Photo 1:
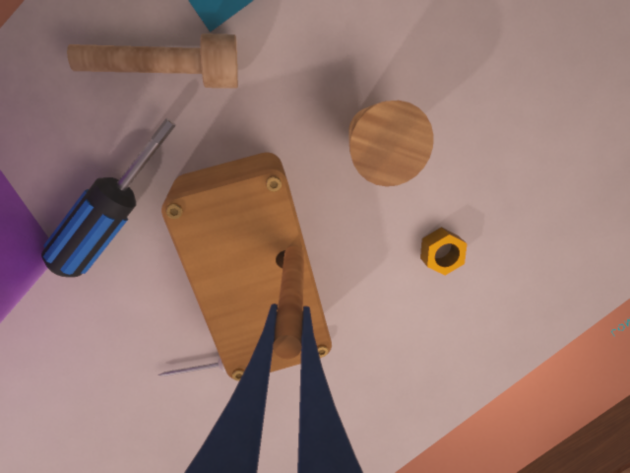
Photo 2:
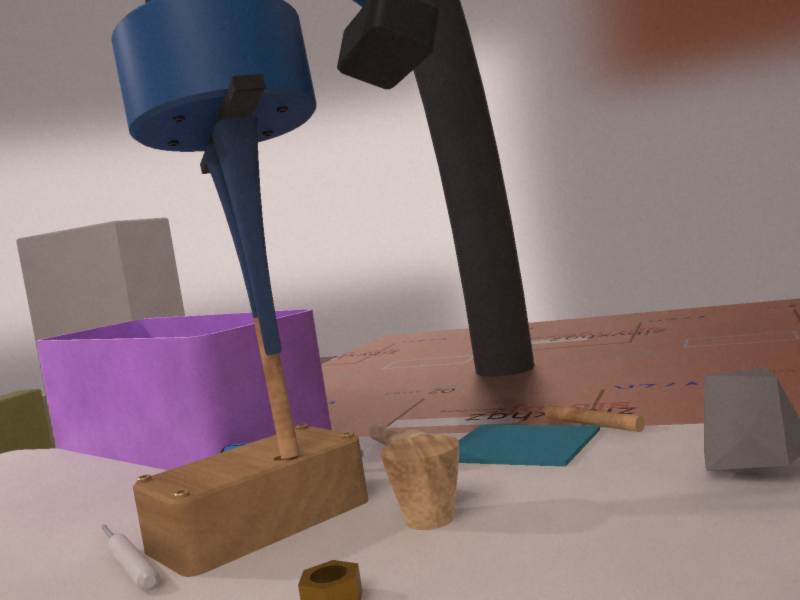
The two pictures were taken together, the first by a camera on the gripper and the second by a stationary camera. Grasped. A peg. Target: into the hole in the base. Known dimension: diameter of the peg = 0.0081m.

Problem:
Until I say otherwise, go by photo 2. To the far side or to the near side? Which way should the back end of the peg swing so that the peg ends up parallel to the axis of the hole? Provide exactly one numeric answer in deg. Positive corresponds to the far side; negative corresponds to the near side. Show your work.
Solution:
If it were straight, the peg would be seen about 75° from end-on
It's seen about 82° from end-on
Its back end leans 82 - 75 = 7° to the far side, so its leading end points to the near side
=> -7
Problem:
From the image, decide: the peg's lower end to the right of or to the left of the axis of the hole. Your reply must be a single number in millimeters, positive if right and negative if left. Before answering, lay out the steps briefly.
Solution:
Leading end at [290, 456], hole at [283, 457]
Gap along the axis ≈ 0.7 mm
Pushed straight in, it lands at [290, 457]
Its miss has a component of 7.5 px right
Scale that way ≈ 2.34 px/mm
Offset = 7.5 / 2.34 = 3.2 mm
=> +3.2
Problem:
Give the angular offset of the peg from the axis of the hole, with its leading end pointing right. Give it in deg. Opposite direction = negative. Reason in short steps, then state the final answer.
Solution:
Leading end at [290, 456]
30 mm back along its center line: [276, 387]
If it were straight, that would be at [279, 388]
The difference has a component of 2.2 px left
At about 2.35 px/mm, that's 2.2 / 2.35 = 0.9 mm
Its back end leans asin(0.9 / 30) = 2° that way, so its leading end points right
=> +2
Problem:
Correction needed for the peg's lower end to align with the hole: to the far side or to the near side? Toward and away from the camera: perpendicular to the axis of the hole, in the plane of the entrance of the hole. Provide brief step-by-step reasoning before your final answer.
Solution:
Photo 2: leading end at [290, 456], hole at [283, 457]
Photo 1: leading end at [294, 254], hole at [285, 259]
Let g be the gap along the axis, d the offset away from photo 2's camera, and s the offset to the right in photo 2
s ≈ 3.2 mm
In photo 2 it looks 0.0 mm out along the axis: 0.97 g + 0.26 d = 0.0
In photo 1 it looks 3.8 mm across the axis (right is positive): -0.91 d + 0.41 s = 3.8
Solving: g = 0.7 mm, d = -2.7 mm
=> Far side
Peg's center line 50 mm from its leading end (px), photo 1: [289, 324]
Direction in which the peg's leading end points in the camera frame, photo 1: [-0.01, -0.39, 0.92]
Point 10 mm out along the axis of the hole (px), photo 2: [279, 435]
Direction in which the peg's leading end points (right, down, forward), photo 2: [0.20, 0.98, -0.04]
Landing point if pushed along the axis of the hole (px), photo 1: [294, 253]
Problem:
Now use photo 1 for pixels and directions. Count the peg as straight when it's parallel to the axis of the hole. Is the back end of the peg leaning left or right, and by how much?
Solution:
Left, 8°
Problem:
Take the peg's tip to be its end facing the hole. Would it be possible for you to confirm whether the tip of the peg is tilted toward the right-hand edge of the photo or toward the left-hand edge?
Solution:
It is tilted toward the right-hand edge.
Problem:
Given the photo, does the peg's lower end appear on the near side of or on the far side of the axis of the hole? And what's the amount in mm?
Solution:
Near side, 1.7 mm
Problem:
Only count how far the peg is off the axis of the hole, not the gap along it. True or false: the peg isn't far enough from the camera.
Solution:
True
